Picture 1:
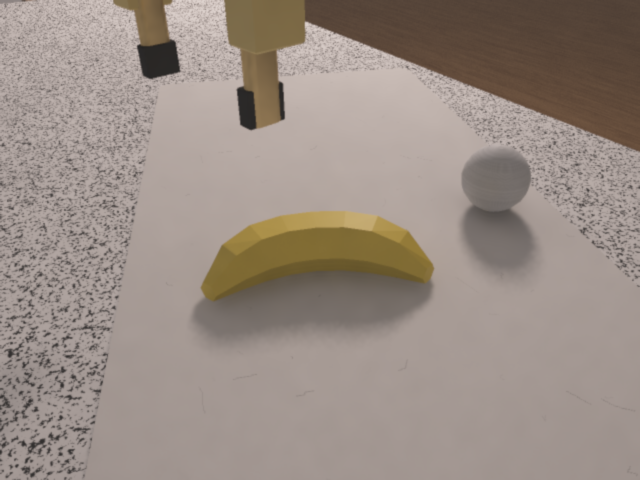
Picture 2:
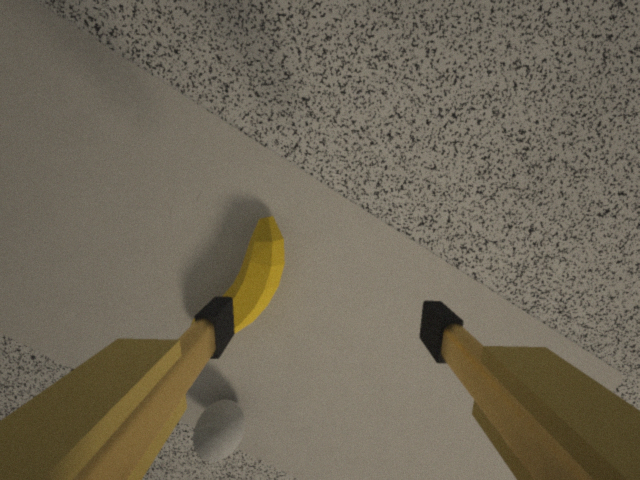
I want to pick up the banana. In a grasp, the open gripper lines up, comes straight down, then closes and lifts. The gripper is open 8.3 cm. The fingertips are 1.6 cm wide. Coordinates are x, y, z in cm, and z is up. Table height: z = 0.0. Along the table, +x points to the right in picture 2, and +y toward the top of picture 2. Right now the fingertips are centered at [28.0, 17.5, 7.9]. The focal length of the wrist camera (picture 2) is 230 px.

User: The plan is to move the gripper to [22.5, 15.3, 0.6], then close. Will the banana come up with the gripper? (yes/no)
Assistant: yes
